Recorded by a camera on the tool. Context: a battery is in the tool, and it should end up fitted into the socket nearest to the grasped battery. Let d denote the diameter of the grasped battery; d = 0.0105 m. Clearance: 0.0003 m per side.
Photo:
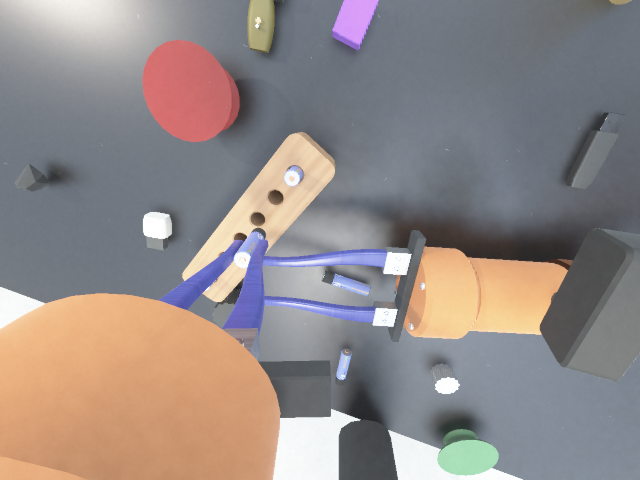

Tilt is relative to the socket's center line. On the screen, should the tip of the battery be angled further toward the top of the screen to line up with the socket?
Yes

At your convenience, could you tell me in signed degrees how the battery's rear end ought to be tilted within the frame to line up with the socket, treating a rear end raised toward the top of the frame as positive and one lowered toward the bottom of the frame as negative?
-3°

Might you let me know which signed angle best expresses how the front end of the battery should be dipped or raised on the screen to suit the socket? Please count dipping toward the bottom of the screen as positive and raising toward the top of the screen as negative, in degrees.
-3°

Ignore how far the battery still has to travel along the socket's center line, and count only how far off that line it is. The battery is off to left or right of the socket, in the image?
Right

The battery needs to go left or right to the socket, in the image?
Left

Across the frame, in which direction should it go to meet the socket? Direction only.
left

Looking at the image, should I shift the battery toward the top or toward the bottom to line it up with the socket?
Shift it toward the top of the image.

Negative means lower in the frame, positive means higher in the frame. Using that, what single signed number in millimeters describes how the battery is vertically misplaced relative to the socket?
-6.7 mm

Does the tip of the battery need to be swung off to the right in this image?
Yes.

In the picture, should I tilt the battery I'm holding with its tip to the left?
No

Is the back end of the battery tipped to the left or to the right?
right
